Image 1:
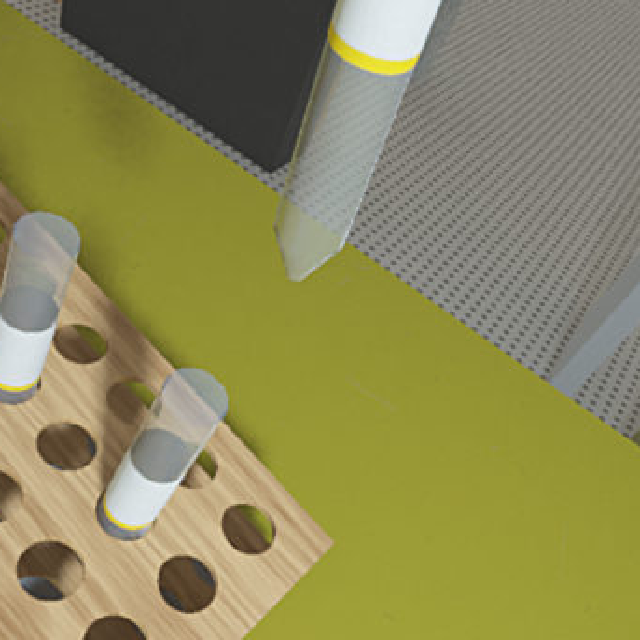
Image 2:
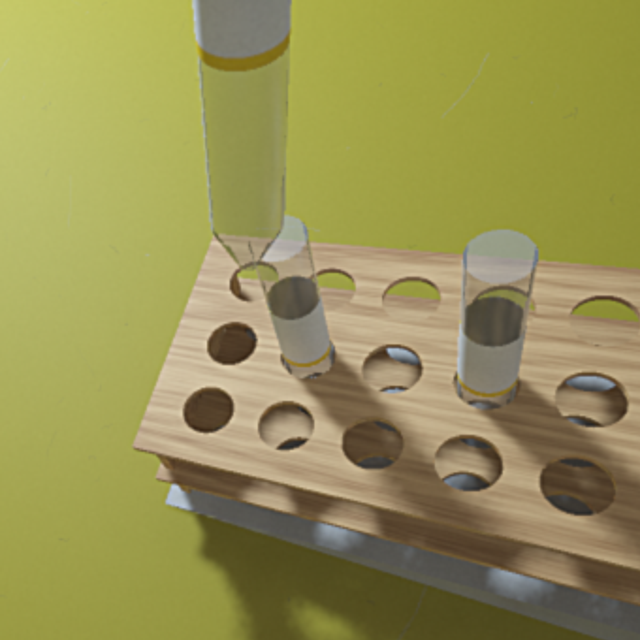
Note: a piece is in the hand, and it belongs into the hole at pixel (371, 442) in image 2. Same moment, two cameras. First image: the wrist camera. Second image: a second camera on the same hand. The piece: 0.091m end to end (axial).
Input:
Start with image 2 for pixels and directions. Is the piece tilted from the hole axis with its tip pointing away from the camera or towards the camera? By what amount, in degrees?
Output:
towards, 3°
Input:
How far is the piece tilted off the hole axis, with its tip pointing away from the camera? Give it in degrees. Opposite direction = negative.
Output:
-3
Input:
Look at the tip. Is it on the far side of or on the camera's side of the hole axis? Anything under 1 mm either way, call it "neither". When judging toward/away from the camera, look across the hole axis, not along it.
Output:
far side
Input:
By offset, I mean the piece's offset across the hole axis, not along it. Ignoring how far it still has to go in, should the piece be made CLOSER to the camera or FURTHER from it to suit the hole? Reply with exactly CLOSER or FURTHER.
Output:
CLOSER
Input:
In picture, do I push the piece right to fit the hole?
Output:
Yes
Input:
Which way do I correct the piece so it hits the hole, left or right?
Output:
right
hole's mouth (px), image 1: (134, 400)
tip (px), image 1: (294, 274)
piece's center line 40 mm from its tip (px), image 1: (360, 81)
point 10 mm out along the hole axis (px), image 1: (145, 379)
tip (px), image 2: (248, 265)
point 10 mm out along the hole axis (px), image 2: (369, 425)
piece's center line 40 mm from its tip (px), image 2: (243, 77)
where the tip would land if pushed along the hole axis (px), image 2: (299, 426)
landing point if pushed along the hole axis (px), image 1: (179, 453)
